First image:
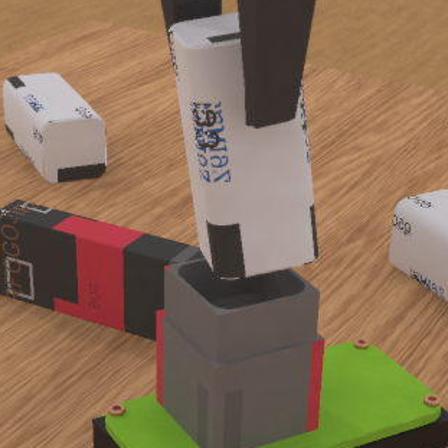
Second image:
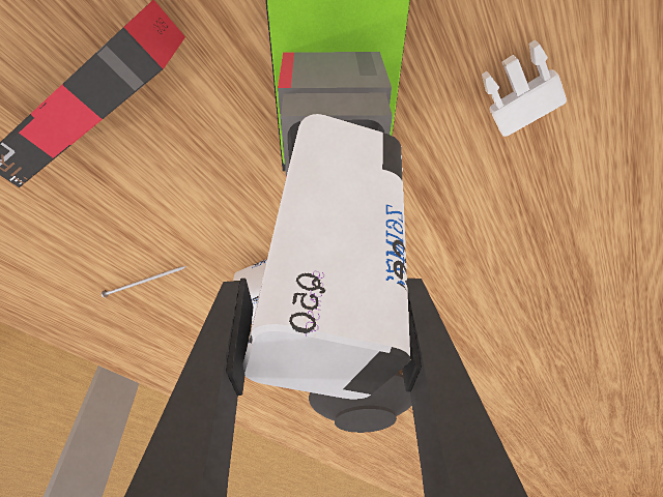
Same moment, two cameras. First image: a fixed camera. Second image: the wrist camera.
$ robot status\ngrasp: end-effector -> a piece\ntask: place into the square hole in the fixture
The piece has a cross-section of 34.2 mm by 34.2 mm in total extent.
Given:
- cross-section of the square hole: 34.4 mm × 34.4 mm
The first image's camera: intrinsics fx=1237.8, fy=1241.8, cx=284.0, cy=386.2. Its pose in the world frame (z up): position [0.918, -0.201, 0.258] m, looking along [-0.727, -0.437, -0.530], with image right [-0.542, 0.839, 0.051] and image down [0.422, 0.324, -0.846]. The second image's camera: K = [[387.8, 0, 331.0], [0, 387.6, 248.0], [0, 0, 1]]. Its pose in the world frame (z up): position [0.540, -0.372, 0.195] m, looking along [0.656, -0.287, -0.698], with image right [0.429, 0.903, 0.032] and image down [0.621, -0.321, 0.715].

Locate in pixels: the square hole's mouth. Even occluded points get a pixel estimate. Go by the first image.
(241, 278)

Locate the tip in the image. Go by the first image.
(258, 253)

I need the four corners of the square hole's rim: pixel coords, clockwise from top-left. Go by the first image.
(170, 267), (259, 247), (313, 290), (220, 312)

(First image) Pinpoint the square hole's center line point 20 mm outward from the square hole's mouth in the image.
(243, 222)

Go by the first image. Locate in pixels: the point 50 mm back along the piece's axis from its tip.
(240, 102)

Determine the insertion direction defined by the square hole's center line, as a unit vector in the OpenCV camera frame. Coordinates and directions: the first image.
[-0.05, 0.85, 0.53]

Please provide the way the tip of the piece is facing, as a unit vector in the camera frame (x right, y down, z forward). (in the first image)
[0.10, 0.87, 0.49]

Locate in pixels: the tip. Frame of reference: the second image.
(341, 163)

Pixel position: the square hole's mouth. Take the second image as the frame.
(335, 163)

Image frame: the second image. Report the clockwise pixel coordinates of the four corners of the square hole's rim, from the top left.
(285, 120), (387, 119), (377, 199), (292, 200)

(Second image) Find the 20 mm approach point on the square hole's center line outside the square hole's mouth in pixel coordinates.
(338, 196)

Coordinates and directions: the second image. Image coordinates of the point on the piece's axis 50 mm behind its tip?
(328, 285)

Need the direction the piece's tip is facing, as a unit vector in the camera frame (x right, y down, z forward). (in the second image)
[0.08, -0.78, 0.62]

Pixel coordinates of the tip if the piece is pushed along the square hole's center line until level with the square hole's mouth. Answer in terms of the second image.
(340, 150)

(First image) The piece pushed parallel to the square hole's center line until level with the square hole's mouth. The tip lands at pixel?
(257, 277)

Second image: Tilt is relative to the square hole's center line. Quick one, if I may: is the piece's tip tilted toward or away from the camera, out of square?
Toward

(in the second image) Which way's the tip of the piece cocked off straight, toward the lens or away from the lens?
Toward

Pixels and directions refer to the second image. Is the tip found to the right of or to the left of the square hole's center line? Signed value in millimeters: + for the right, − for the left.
+1.9

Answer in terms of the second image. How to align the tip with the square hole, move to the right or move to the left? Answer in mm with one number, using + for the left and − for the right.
+1.9

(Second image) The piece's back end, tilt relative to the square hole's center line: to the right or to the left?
Left

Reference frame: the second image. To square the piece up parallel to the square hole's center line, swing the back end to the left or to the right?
Right

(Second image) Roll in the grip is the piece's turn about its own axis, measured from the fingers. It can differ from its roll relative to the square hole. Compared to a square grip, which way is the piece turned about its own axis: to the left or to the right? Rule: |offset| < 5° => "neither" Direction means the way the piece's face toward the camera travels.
Right

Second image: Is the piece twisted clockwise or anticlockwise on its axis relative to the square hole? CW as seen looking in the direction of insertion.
Clockwise

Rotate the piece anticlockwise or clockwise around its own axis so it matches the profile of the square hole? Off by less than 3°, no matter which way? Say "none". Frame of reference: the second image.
Anticlockwise

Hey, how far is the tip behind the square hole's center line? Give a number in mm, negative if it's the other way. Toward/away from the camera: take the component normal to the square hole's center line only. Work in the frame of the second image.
-5.2

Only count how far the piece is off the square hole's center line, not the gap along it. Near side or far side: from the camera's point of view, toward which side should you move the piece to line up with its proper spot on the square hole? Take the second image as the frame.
Far side

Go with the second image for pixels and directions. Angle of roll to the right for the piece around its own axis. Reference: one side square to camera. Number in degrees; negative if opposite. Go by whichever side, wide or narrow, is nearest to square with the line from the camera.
+12

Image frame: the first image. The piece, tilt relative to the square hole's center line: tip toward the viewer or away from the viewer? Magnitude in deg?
Toward, 3°
